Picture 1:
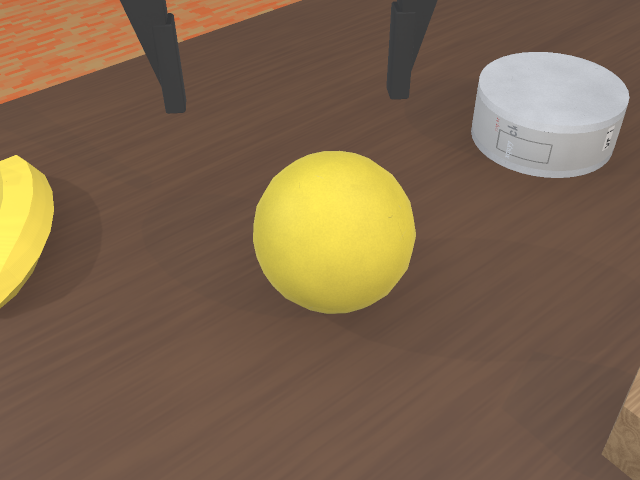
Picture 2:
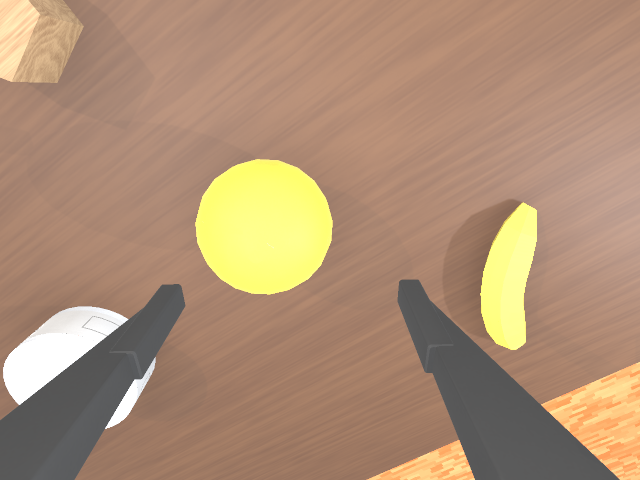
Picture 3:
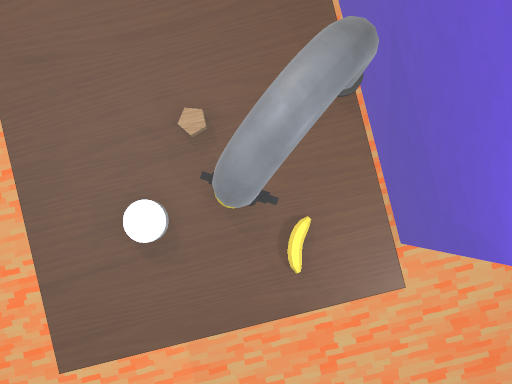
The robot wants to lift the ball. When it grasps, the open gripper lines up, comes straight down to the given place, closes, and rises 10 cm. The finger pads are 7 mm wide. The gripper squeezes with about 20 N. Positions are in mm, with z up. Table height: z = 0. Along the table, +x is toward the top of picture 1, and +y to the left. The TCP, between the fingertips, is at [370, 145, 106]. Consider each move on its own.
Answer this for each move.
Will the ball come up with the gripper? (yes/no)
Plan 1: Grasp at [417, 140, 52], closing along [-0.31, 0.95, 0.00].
no
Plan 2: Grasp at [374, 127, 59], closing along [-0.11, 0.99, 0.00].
no
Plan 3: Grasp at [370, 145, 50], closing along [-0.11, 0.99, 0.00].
no
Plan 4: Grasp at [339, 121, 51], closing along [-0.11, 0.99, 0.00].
no
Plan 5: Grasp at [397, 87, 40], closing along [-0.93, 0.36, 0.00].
no
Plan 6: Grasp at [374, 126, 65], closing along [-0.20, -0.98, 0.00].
no
